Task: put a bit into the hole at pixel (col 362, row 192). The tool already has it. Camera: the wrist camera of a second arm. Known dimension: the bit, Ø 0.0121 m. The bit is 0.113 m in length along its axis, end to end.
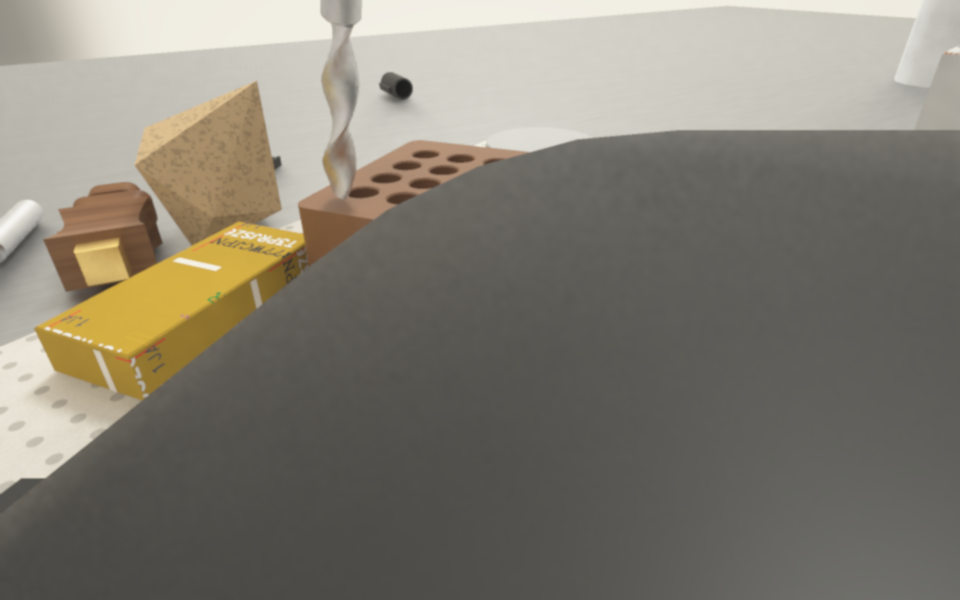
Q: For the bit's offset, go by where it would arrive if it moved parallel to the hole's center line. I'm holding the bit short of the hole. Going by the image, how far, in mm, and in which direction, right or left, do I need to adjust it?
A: 8.7 mm, right
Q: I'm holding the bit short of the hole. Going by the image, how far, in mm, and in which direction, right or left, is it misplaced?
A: 8.7 mm, left
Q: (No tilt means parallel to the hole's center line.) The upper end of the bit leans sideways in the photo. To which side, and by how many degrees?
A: Right, 7°
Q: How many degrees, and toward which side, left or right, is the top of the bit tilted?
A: 7 degrees, right
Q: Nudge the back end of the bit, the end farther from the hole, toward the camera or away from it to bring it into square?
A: Away from it
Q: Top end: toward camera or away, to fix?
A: away
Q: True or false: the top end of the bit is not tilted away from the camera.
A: True
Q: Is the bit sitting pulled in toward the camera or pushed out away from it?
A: Pulled in toward the camera, 5.9 mm.
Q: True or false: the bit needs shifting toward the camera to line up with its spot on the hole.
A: False
